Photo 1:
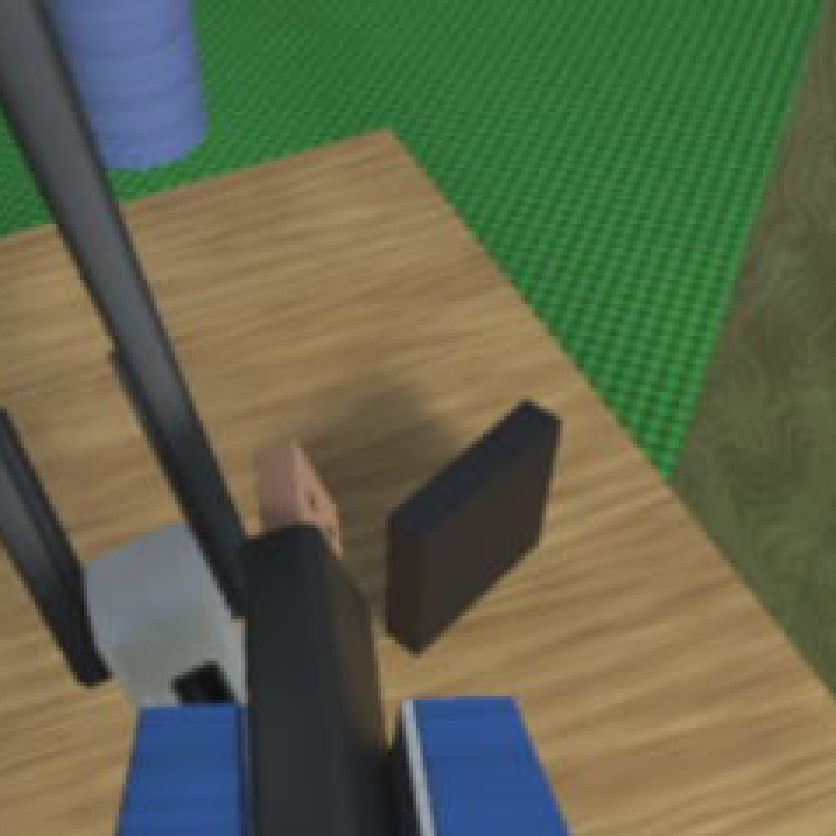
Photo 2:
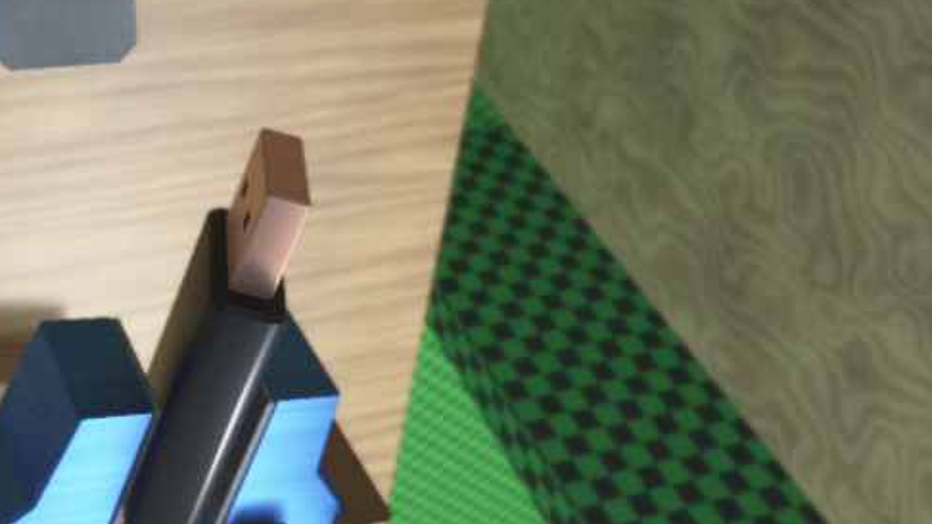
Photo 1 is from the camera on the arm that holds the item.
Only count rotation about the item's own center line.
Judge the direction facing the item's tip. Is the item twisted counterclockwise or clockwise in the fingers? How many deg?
clockwise, 23°
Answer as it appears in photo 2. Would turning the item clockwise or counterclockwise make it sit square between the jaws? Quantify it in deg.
counterclockwise, 23°
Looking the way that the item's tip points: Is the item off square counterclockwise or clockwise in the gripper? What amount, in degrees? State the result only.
counterclockwise, 23°
